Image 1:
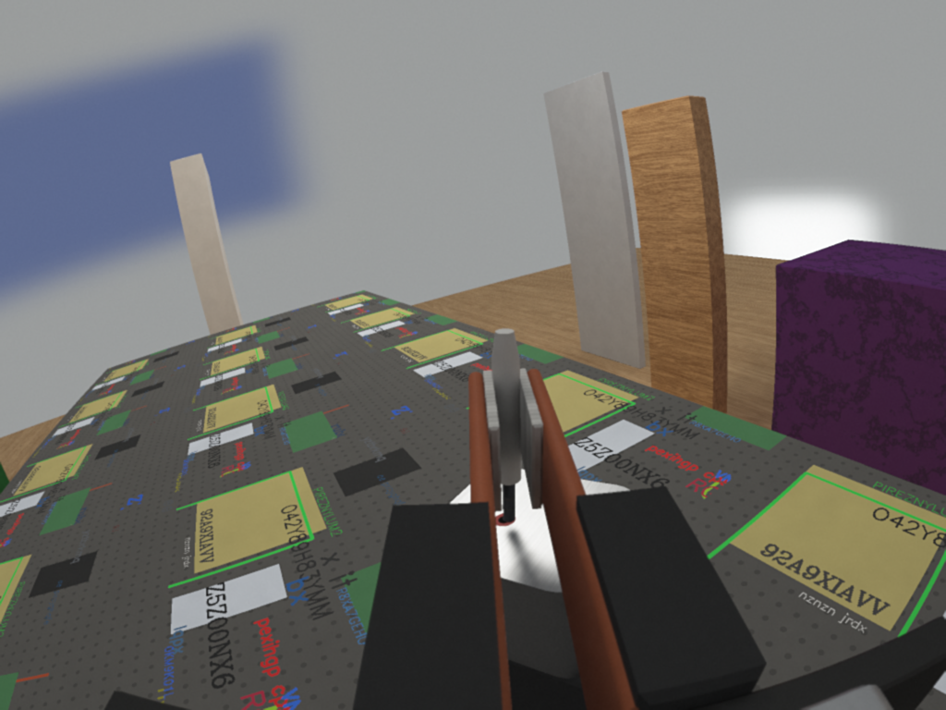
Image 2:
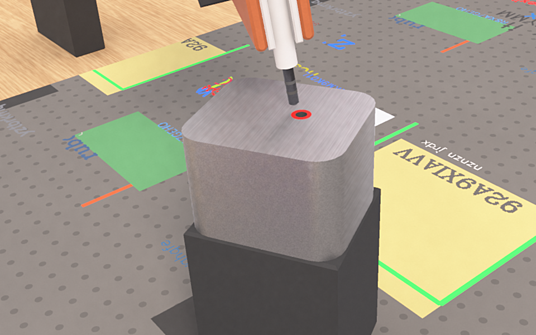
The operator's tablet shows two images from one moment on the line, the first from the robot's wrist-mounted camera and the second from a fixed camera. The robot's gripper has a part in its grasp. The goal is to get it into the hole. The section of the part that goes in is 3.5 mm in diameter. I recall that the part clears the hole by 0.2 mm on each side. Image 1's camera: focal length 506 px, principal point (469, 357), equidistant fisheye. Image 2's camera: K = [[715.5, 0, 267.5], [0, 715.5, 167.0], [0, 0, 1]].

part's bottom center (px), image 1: (509, 519)
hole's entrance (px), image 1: (504, 519)
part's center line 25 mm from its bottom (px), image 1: (507, 441)
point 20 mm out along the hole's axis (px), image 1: (494, 460)
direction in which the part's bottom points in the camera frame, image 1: [0.05, 0.94, 0.33]
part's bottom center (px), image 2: (294, 103)
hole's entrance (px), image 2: (301, 114)
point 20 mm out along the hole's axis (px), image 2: (299, 56)
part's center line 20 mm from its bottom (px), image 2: (283, 46)
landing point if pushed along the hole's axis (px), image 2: (294, 110)
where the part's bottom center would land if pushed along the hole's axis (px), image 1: (510, 526)
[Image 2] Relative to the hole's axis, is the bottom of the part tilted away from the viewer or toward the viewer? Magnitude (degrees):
1° away
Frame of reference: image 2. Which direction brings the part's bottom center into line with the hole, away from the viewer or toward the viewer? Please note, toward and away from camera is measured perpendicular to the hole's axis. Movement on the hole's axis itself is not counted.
toward
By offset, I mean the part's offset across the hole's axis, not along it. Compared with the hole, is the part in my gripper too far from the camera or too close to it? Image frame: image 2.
It's too far from the camera.
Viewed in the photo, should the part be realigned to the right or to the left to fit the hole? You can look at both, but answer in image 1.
Left
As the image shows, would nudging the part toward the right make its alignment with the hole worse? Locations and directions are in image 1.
Yes
